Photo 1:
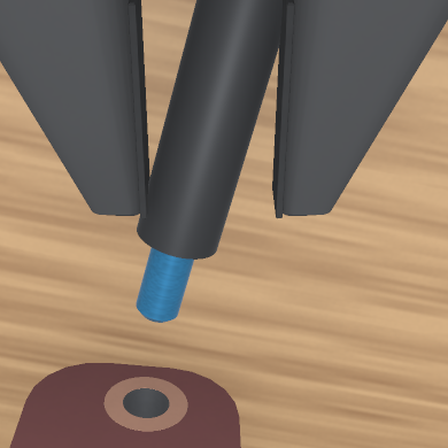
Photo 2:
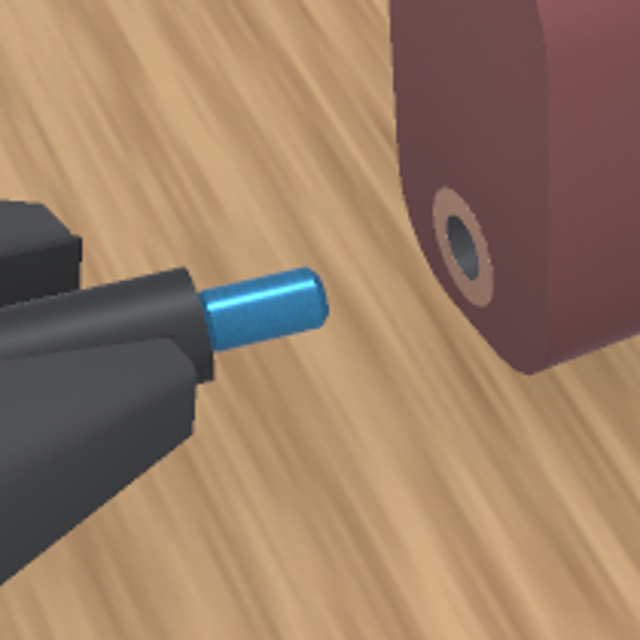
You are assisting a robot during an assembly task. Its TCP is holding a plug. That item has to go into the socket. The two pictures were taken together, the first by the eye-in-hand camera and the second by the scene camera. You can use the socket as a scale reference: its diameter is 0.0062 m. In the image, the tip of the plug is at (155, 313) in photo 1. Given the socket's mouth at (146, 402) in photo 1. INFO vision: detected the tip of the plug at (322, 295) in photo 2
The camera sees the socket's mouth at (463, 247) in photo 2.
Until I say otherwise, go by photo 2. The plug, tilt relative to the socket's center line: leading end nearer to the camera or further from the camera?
nearer

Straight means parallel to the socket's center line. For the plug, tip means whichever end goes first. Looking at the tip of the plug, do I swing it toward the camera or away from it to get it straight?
Away

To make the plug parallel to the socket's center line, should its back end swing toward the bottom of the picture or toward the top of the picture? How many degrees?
6 degrees down

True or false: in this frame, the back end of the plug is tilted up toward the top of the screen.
True

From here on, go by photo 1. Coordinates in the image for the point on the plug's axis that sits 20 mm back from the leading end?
(196, 171)

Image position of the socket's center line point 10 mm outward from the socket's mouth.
(151, 339)

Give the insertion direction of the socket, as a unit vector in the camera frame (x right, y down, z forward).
[-0.10, 0.92, 0.37]

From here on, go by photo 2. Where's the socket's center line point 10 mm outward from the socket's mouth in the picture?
(362, 282)

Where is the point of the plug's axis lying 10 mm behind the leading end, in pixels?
(209, 321)

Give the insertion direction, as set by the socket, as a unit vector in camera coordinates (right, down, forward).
[0.84, -0.36, 0.41]

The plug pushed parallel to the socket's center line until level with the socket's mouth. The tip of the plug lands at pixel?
(461, 246)

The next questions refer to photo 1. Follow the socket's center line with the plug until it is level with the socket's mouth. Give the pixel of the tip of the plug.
(148, 402)

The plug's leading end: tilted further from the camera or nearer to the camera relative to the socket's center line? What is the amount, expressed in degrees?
0 degrees
